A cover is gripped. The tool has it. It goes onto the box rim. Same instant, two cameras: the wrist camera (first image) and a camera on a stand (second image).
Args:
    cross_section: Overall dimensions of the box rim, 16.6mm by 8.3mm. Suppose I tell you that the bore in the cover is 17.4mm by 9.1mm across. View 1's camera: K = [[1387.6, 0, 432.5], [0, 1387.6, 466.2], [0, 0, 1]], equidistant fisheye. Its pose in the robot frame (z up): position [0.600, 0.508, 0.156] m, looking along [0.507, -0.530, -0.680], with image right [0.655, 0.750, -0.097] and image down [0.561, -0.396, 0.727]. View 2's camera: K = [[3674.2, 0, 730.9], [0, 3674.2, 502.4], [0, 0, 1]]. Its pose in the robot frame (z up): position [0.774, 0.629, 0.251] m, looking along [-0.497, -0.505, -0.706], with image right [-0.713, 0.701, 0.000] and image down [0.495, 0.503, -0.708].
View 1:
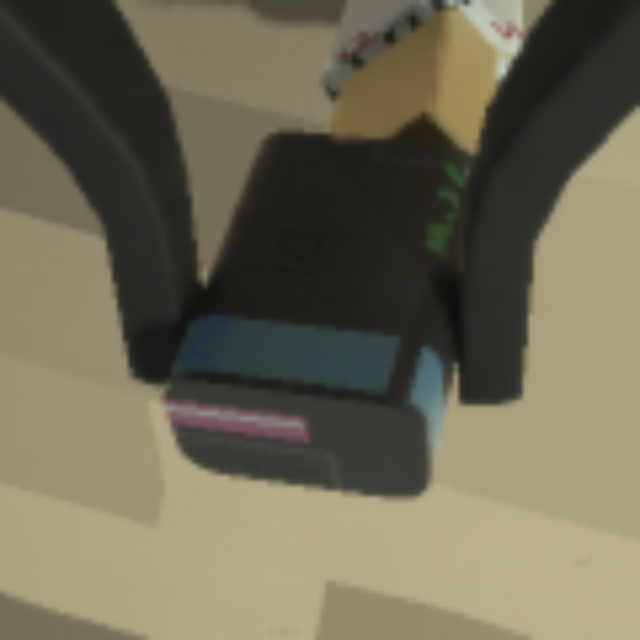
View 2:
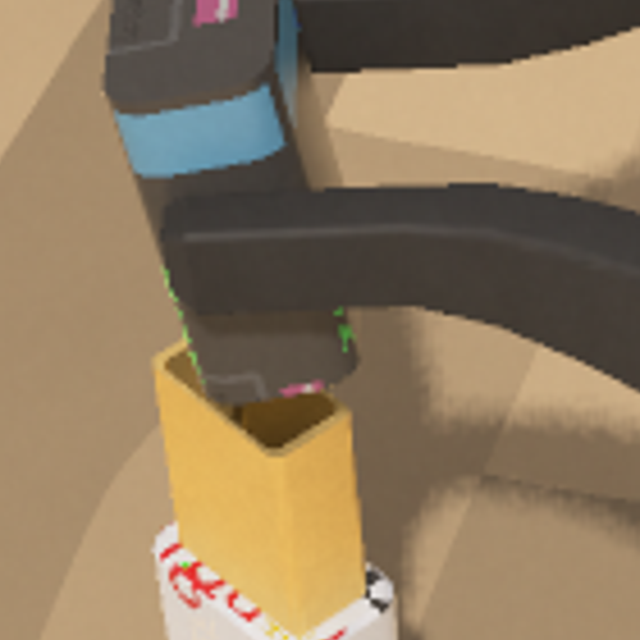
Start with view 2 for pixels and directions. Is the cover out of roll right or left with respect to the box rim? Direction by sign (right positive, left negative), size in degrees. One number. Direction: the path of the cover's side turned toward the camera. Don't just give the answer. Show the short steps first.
Across its leading end, its midline runs from [205, 333] to [362, 305]
Matched to the box rim, that would run from [222, 360] to [344, 278]
So it's rolled about 40° left
So: -40
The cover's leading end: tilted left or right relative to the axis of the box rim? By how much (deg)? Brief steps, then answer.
Leading end at [284, 319]
20 mm back along its center line: [221, 114]
If it were straight, that would be at [261, 124]
The difference has a component of 38.8 px left
At about 13.17 px/mm, that's 38.8 / 13.17 = 2.9 mm
Its rear end leans asin(2.9 / 20) = 8° that way, so its leading end points right
So: right, 8 degrees
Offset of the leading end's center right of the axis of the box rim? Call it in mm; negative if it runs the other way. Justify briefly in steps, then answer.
Leading end at [284, 319], box rim at [250, 386]
Gap along the axis ≈ 6.0 mm
Pushed straight on, it lands at [290, 374]
Its miss has a component of 41.7 px right
Scale that way ≈ 12.41 px/mm
Offset = 41.7 / 12.41 = 3.4 mm
So: 3.4
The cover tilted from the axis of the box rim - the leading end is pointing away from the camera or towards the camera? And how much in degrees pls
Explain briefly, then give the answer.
Leading end at [284, 319]
20 mm back along its center line: [221, 114]
If it were straight, that would be at [261, 124]
The difference has a component of 18.0 px away from the camera
At about 8.21 px/mm, that's 18.0 / 8.21 = 2.2 mm
Its rear end leans asin(2.2 / 20) = 6° that way, so its leading end points towards the camera
So: towards, 6 degrees
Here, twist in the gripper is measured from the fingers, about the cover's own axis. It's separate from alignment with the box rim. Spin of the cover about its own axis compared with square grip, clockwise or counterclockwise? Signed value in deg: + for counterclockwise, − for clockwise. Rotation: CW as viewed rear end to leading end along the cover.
3
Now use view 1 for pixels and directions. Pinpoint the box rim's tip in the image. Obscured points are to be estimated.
[396, 179]
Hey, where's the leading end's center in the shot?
[374, 187]
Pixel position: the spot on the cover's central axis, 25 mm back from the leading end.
[307, 403]
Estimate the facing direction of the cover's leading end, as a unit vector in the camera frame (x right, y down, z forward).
[0.19, -0.82, 0.55]
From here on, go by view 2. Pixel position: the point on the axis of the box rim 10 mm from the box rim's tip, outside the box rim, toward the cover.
[238, 294]
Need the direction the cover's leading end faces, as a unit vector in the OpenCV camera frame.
[0.16, 0.75, 0.64]
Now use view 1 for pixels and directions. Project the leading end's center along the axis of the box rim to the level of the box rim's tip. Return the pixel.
[382, 150]
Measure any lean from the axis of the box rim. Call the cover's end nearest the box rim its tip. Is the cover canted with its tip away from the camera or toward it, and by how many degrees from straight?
Tip toward the camera, 10°
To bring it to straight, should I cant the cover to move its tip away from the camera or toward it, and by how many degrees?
Tip away from the camera, 10°
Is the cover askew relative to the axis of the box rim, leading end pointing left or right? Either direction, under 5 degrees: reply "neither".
neither
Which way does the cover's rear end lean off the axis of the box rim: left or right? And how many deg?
left, 3 degrees
